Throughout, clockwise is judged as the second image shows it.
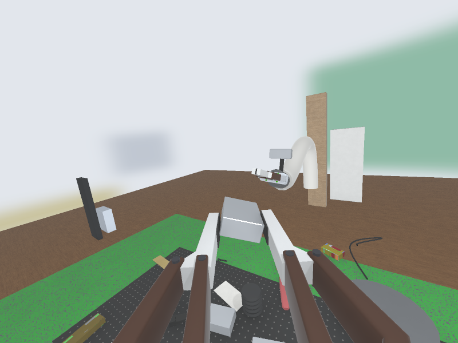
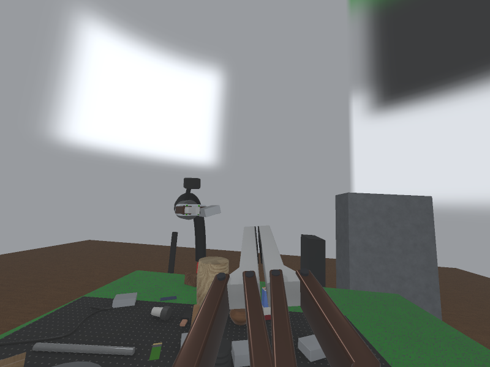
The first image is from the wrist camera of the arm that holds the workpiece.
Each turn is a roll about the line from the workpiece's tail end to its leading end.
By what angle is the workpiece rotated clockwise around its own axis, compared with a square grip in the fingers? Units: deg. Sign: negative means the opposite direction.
-15.8
